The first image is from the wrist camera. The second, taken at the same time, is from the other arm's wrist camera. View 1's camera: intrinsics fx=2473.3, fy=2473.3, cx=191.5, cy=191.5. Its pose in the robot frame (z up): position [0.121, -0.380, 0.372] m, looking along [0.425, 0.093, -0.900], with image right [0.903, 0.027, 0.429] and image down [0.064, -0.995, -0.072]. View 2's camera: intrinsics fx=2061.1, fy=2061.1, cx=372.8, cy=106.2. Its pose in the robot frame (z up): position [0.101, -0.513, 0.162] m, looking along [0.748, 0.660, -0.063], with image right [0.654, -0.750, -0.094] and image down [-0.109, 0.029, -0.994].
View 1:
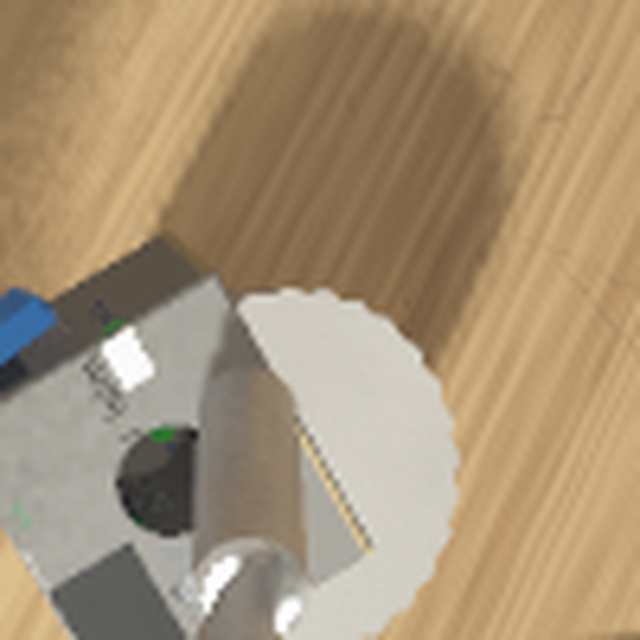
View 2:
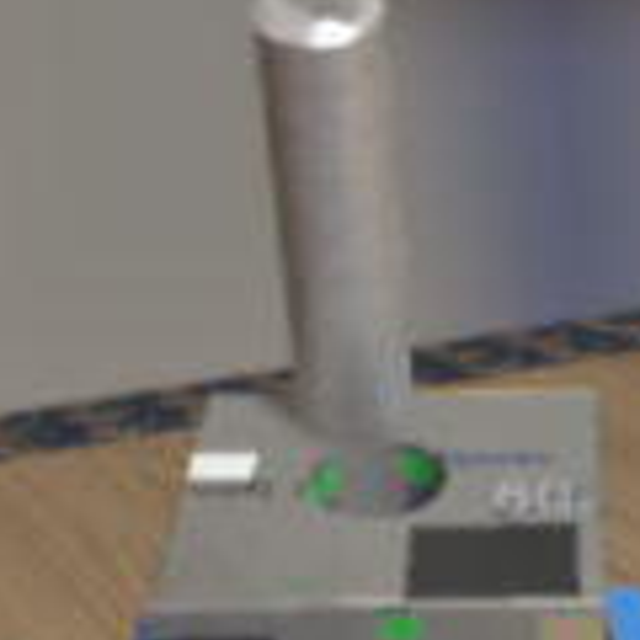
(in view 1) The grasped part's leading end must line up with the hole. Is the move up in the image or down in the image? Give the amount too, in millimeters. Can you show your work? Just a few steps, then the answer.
Leading end at x=247, y=409, hole at x=173, y=481
Gap along the axis ≈ 1.3 mm
Pushed straight in, it lands at x=245, y=407
Its miss has a component of 70.2 px up in the image
Scale that way ≈ 8.55 px/mm
Offset = 70.2 / 8.55 = 8.2 mm
Answer: 8.2 mm down
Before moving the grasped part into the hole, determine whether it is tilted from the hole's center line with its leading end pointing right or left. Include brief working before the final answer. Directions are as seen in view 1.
Leading end at x=247, y=409
50 mm back along its center line: x=250, y=606
If it were straight, that would be at x=363, y=532
The difference has a component of 108.6 px left
At about 10.35 px/mm, that's 108.6 / 10.35 = 10.5 mm
Its tail end leans asin(10.5 / 50) = 12° that way, so its leading end points right
Answer: Right
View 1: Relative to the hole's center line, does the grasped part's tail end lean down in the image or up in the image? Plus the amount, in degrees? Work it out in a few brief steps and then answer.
Leading end at x=247, y=409
50 mm back along its center line: x=250, y=606
If it were straight, that would be at x=363, y=532
The difference has a component of 71.7 px down in the image
At about 10.28 px/mm, that's 71.7 / 10.28 = 7.0 mm
Its tail end leans asin(7.0 / 50) = 8° that way, so its leading end points up in the image
Answer: 8° down
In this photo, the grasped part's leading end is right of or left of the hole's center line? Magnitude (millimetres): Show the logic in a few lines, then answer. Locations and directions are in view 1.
Leading end at x=247, y=409, hole at x=173, y=481
Gap along the axis ≈ 1.3 mm
Pushed straight in, it lands at x=245, y=407
Its miss has a component of 72.3 px right
Scale that way ≈ 8.61 px/mm
Offset = 72.3 / 8.61 = 8.4 mm
Answer: 8.4 mm right
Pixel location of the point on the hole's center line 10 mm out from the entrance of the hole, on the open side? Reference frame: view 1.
x=190, y=504
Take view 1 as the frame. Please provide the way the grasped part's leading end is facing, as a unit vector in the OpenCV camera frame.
[0.02, -0.28, 0.96]
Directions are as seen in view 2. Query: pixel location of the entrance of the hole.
x=378, y=478
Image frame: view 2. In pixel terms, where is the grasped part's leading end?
x=355, y=403
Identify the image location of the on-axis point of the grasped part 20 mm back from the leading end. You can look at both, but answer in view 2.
x=340, y=249
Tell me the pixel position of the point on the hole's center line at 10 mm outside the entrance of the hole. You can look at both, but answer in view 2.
x=371, y=384
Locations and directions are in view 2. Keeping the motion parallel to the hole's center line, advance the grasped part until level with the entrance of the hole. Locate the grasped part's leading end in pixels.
x=356, y=415
